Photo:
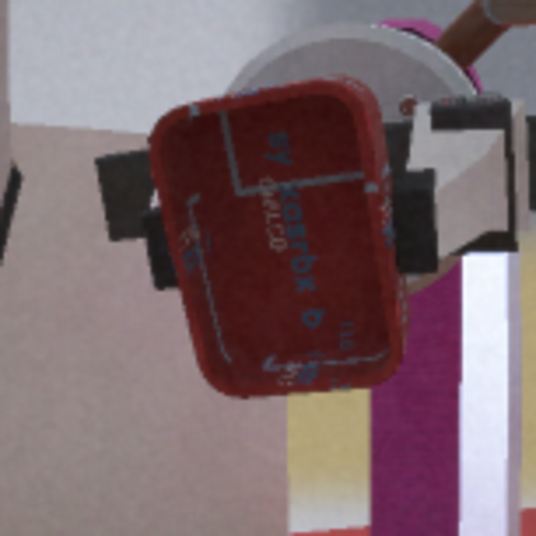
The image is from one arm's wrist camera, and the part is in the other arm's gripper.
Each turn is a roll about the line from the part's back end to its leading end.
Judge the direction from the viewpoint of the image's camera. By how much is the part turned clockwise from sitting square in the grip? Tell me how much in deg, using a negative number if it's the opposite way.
-3
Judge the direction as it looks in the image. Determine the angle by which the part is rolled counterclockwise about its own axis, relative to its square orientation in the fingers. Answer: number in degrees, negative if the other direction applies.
3
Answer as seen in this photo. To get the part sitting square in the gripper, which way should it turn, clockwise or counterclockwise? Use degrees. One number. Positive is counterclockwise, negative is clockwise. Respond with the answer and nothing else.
-3
